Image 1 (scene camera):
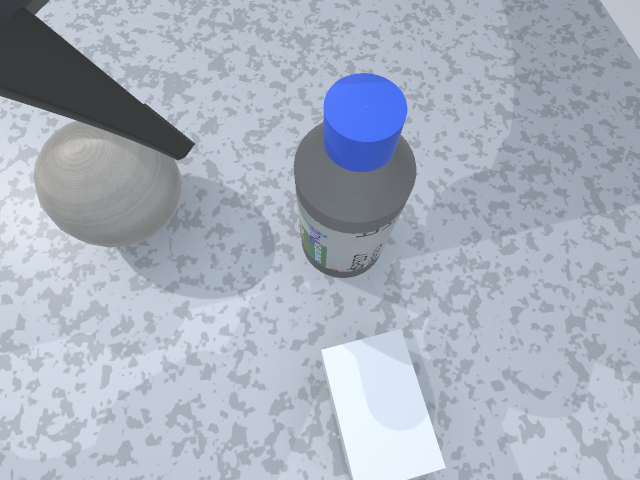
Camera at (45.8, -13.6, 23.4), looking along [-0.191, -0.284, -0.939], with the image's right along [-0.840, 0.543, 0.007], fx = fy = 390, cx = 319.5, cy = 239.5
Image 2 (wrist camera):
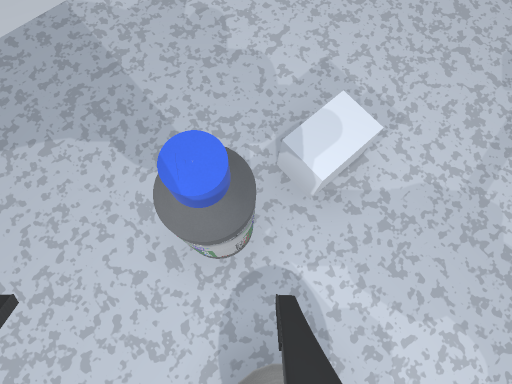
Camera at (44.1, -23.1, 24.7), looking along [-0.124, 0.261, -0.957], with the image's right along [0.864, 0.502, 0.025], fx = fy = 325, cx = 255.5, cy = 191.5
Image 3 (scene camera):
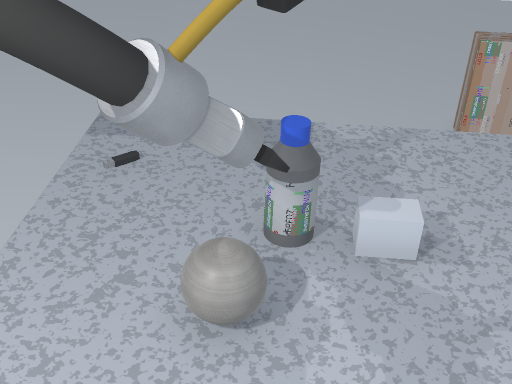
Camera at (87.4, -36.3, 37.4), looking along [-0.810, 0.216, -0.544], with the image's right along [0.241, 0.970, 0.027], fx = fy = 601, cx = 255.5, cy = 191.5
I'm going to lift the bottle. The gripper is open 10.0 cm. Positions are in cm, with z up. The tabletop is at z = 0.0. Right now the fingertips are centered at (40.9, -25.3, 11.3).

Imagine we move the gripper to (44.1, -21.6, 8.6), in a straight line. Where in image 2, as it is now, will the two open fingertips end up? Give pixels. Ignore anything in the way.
(159, 262) and (365, 263)

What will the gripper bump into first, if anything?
Nothing

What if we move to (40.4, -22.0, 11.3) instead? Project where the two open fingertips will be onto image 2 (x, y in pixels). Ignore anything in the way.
(63, 221) and (304, 222)

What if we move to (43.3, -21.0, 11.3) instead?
(135, 235) and (376, 236)
